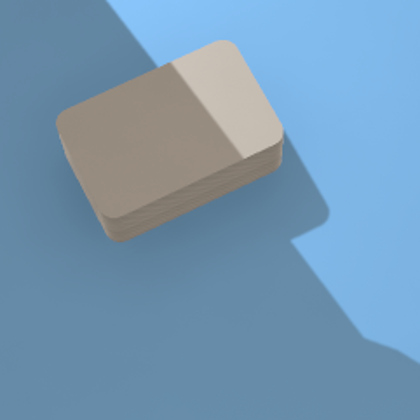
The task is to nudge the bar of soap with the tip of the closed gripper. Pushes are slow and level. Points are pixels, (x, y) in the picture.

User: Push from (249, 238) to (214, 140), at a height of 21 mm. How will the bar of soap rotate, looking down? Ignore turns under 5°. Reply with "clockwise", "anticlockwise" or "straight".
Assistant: anticlockwise
